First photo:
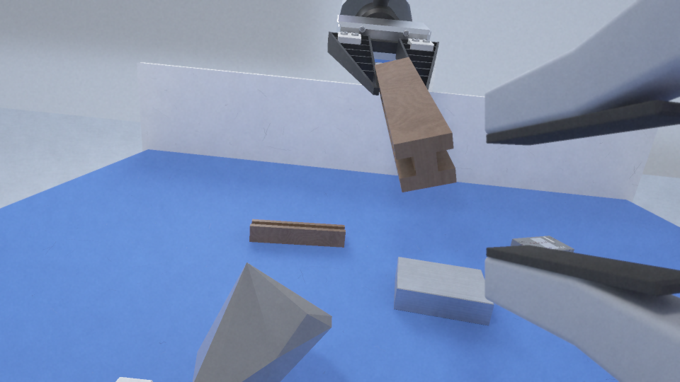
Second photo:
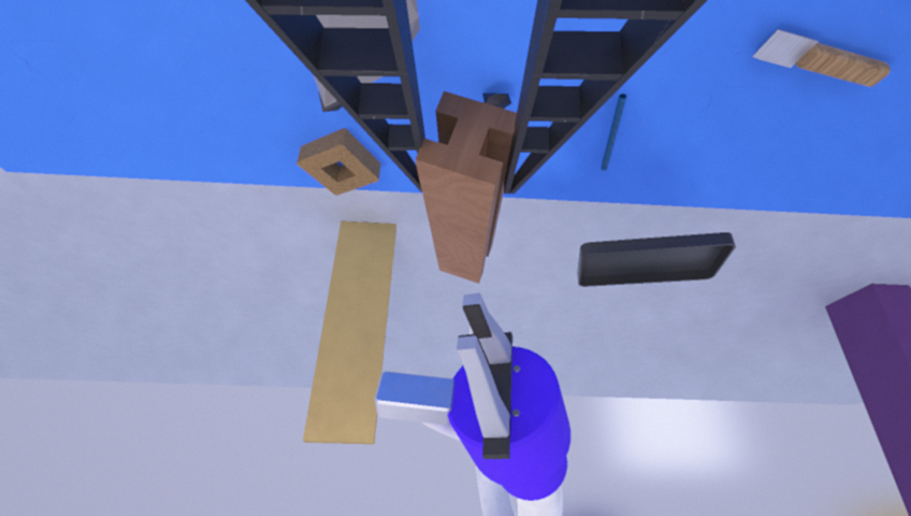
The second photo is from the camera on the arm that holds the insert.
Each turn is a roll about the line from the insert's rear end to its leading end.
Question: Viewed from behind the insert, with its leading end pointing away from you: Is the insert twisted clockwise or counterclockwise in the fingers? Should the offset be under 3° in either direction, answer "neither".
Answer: Clockwise
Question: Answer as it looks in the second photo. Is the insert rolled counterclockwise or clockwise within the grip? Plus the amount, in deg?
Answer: Clockwise, 18°
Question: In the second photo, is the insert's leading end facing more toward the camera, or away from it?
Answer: Away
